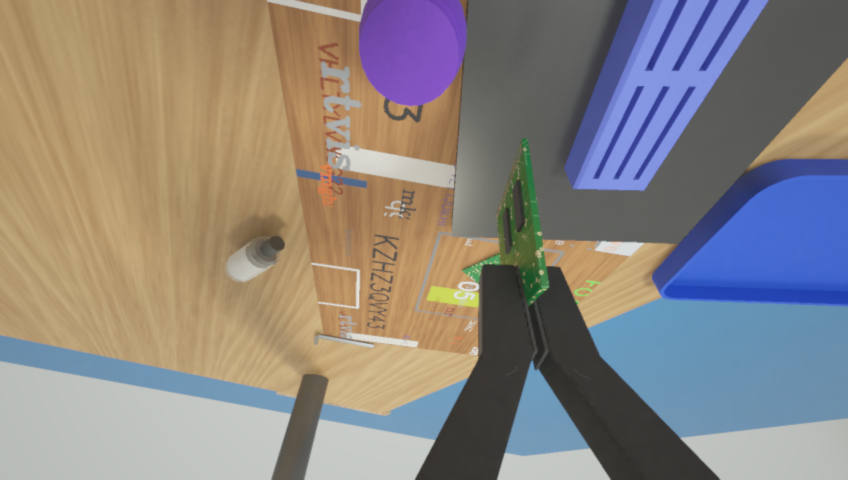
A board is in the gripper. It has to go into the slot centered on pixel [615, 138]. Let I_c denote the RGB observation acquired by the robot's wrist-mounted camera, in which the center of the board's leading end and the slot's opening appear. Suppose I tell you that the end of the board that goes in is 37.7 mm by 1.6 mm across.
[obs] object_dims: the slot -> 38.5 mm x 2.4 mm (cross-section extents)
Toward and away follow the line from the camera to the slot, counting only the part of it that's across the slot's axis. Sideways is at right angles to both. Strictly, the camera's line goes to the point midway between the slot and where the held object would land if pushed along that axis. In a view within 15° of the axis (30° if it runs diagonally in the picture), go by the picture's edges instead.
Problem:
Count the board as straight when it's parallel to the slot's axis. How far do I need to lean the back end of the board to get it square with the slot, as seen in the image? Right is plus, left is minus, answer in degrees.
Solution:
8°
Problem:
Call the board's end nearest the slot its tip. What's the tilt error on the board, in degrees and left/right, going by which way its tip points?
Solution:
8° right
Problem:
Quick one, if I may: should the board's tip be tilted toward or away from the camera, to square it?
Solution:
Away
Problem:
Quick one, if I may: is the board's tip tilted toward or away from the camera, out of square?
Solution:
Toward
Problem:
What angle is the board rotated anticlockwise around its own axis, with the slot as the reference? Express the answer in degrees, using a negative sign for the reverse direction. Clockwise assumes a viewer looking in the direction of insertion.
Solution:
0
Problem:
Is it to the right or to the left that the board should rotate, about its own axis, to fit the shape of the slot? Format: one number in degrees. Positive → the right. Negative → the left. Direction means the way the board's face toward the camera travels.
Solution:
0
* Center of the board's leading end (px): (509, 181)
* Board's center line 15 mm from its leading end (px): (513, 220)
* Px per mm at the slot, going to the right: 3.2
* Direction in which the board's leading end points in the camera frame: [0.05, -0.89, 0.46]
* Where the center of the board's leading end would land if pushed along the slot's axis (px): (500, 135)
